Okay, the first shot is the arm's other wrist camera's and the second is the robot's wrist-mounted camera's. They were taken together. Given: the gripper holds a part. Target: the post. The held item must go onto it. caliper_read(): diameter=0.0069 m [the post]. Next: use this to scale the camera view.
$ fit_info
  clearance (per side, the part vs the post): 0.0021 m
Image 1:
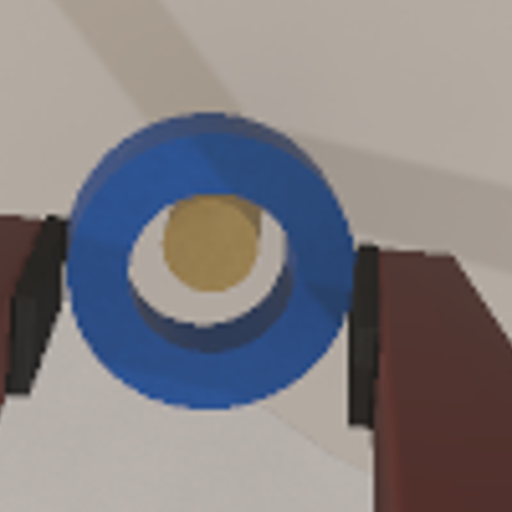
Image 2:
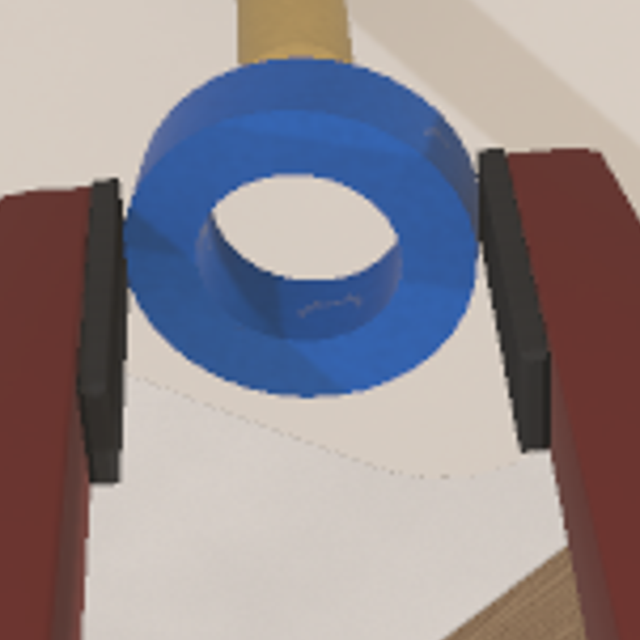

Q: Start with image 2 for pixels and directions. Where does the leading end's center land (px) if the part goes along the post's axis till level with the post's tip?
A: (303, 126)

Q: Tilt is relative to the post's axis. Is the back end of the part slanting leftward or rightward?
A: It slants leftward.

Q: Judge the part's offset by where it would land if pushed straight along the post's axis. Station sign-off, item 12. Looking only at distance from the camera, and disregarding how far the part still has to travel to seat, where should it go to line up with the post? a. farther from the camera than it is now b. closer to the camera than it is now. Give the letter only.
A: b

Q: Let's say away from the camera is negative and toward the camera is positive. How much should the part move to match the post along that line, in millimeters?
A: +2.2 mm

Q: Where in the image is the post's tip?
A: (298, 94)

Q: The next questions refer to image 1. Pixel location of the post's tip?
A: (210, 246)

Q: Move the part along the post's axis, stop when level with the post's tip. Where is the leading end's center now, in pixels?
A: (210, 216)

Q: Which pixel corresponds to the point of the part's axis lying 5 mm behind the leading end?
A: (211, 270)

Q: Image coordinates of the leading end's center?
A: (204, 247)

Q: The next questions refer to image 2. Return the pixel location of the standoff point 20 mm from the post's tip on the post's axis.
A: (314, 294)

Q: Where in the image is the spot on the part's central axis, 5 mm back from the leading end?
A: (300, 251)

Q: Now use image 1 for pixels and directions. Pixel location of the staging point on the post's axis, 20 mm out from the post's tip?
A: (194, 333)

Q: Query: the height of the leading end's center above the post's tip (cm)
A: 0.80 cm

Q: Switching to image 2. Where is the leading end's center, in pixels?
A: (309, 201)
